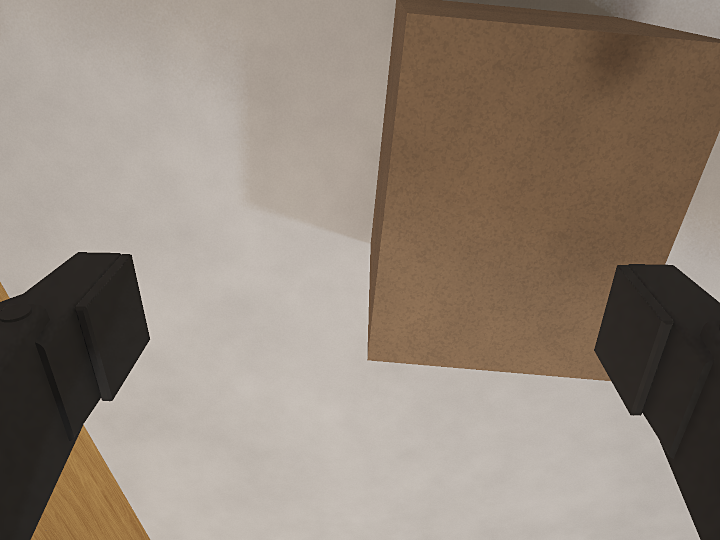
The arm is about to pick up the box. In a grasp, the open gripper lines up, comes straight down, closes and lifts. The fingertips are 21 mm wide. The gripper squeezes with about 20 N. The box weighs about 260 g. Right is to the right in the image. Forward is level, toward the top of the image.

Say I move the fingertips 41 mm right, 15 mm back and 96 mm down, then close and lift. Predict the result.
A finger hits the box on the way in.

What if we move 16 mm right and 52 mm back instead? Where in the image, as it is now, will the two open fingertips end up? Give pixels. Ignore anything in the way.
(243, 469) and (623, 481)

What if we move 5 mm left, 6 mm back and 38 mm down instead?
(180, 242) and (531, 249)

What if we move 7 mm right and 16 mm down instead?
(195, 263) and (609, 272)
